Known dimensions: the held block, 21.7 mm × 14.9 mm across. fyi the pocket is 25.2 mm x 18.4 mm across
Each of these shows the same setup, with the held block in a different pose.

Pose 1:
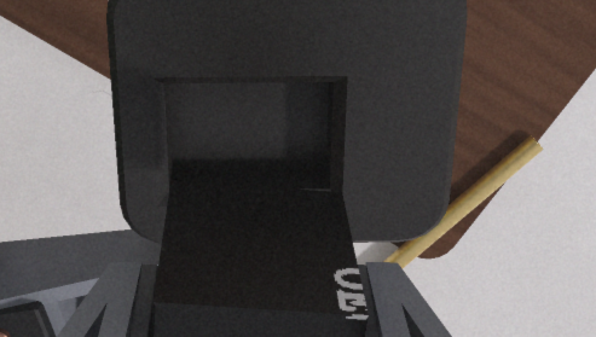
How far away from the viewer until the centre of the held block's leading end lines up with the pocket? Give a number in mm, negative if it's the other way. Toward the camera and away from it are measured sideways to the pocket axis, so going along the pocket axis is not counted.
-2.3
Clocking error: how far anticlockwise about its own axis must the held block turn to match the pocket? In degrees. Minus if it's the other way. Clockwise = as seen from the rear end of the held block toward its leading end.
5.2
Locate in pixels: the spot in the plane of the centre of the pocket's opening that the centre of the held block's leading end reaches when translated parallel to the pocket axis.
(249, 156)

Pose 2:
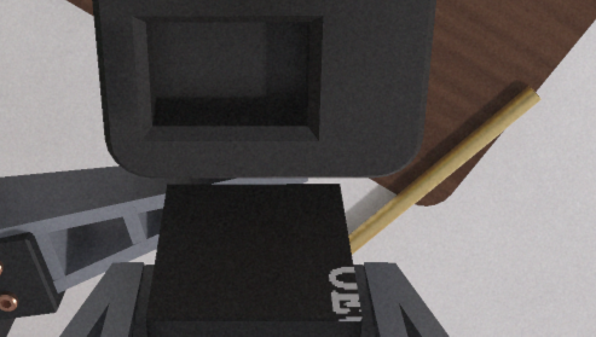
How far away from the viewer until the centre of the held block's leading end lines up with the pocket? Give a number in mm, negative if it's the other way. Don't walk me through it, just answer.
-7.1
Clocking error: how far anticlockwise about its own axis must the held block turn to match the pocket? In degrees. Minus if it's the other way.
0.0
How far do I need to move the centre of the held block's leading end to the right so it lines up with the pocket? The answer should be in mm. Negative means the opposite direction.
-4.0
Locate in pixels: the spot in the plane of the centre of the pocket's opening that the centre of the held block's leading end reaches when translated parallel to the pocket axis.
(253, 121)

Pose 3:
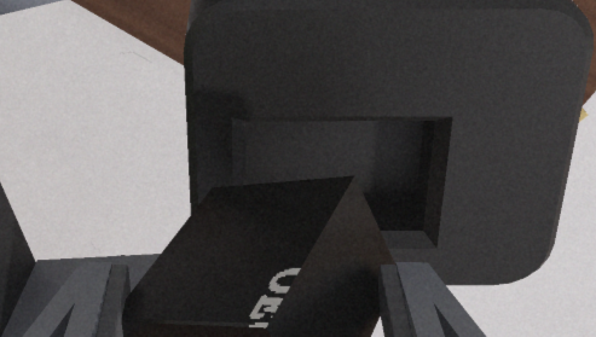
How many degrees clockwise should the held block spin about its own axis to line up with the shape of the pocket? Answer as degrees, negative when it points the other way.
25.4
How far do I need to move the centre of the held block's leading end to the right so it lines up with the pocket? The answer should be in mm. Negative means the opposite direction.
5.3
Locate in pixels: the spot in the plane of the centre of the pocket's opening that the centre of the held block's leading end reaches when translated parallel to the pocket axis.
(299, 187)

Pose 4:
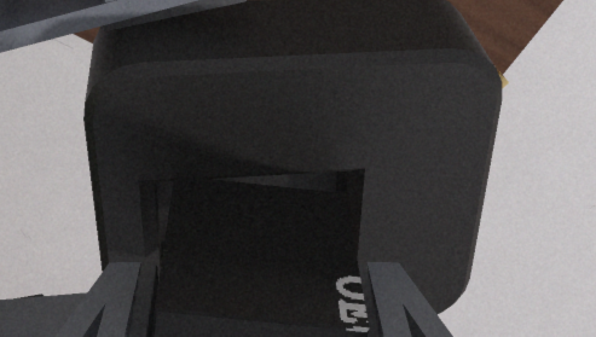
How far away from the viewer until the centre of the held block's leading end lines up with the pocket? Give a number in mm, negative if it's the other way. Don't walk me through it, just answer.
3.1
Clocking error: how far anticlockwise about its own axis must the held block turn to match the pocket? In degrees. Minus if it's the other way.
7.4
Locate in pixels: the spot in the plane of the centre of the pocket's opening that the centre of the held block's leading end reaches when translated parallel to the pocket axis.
(251, 221)

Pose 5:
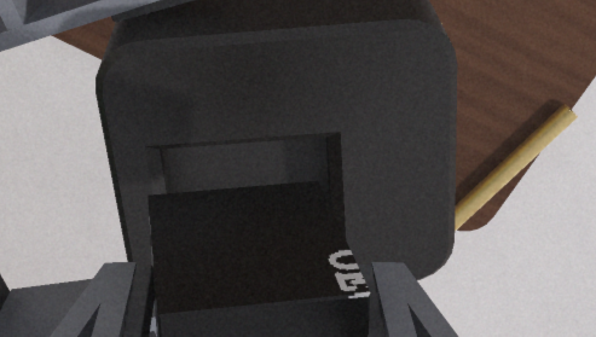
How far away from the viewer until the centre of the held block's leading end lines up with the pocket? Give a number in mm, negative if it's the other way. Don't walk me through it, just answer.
6.8
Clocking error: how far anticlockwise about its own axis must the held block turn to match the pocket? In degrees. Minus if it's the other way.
4.9
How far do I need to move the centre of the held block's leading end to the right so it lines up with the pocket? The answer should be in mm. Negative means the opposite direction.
1.9
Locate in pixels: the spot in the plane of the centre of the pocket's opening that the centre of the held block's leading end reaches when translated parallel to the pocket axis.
(236, 162)

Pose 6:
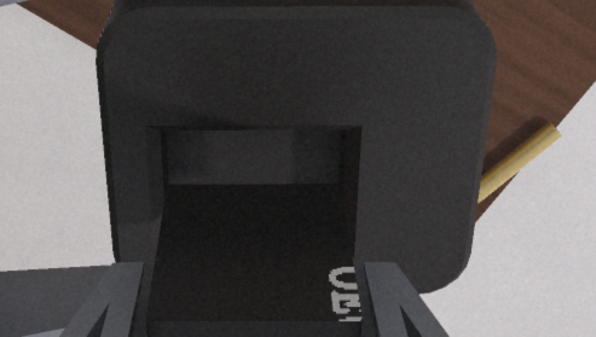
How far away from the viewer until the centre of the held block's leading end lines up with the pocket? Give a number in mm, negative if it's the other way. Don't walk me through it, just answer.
0.0
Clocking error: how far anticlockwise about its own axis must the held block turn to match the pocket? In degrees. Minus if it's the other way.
0.0
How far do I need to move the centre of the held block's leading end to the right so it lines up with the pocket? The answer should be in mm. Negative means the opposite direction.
0.0
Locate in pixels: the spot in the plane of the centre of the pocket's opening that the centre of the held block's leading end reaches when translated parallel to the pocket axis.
(253, 194)

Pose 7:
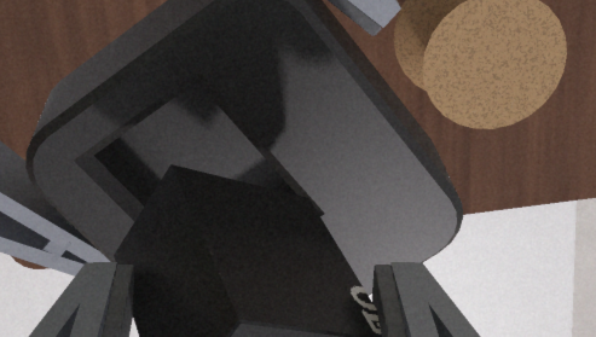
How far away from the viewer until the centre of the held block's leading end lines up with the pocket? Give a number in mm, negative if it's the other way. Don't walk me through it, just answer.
1.2
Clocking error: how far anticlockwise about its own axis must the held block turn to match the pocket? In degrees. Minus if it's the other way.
-22.1
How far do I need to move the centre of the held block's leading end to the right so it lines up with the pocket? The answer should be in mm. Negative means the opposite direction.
-1.7
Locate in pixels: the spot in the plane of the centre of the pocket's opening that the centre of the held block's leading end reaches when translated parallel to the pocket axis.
(213, 180)

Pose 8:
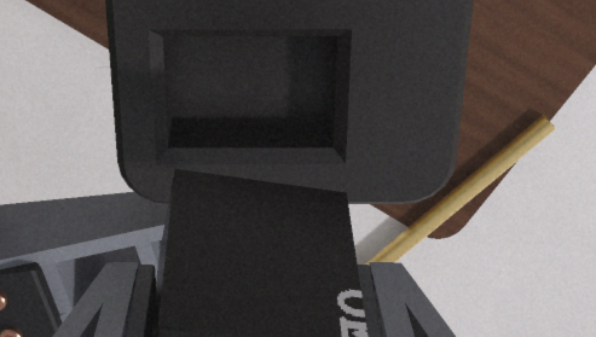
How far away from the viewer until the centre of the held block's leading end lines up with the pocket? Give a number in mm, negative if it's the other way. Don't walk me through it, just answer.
-7.9
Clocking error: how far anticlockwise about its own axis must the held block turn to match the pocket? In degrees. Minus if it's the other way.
10.8
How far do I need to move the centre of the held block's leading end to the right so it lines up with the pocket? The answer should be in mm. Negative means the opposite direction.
-0.1
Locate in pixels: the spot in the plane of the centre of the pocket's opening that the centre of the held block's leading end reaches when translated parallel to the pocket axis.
(250, 146)
